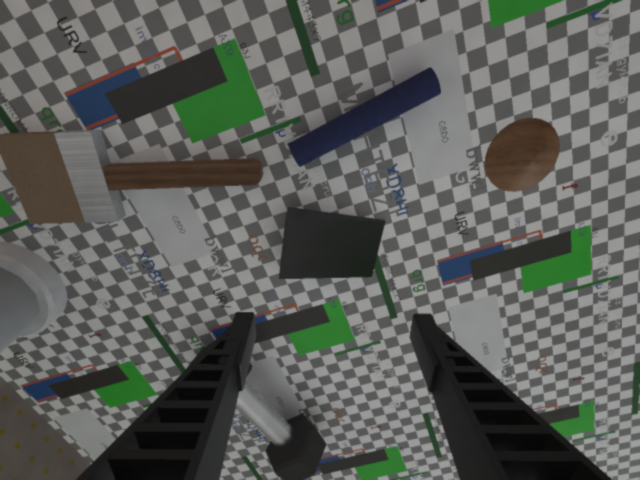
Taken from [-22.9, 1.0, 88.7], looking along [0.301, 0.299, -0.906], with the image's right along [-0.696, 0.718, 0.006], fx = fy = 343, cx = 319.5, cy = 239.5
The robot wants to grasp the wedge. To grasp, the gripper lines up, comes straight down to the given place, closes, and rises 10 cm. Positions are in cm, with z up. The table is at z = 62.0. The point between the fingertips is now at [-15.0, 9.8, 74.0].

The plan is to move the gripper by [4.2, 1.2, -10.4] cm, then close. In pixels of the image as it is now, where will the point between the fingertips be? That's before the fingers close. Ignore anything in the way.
[303, 282]

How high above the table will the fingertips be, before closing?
1.6 cm

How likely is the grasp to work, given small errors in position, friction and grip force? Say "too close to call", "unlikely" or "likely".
unlikely

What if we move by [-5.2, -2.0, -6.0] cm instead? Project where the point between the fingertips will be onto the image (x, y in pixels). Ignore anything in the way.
[365, 198]

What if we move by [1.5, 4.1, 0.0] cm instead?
[364, 378]

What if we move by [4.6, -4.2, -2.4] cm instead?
[228, 303]

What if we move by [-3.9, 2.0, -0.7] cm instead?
[411, 295]
